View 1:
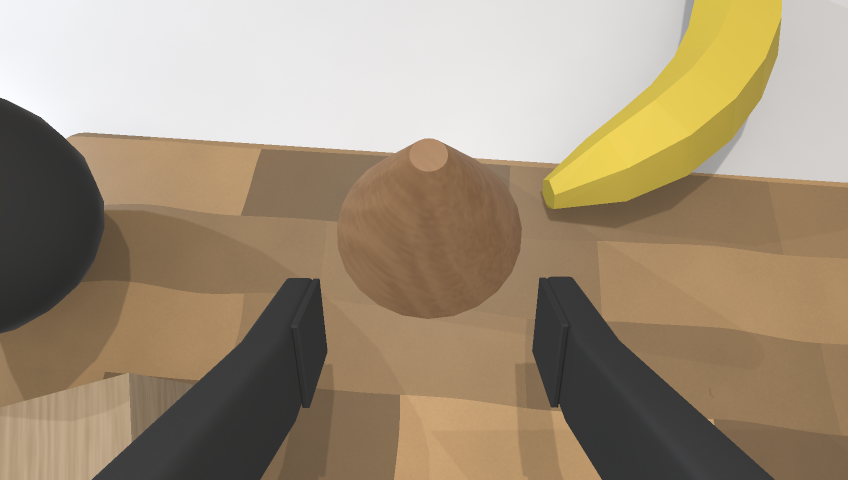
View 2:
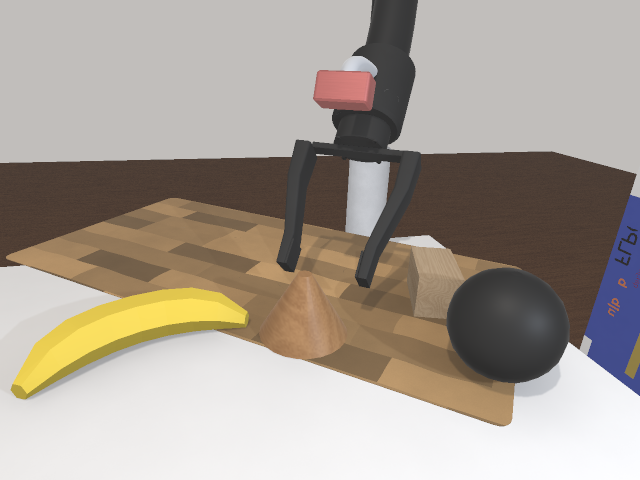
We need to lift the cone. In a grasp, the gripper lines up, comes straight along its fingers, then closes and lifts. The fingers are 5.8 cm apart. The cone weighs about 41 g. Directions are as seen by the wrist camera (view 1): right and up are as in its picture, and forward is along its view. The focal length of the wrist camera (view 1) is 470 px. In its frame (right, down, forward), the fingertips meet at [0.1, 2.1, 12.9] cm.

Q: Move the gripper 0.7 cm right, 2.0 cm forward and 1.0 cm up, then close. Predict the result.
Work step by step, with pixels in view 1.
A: Open fingertips: [361, 274] and [543, 273]
Their height above the table: 1.4 cm
Way in: clear.
The fingers overlap it by 0.6 cm from their tips.
They meet a corner or a slope.
That's too steep for friction to hold.
Answer: It slips out as the fingers close.
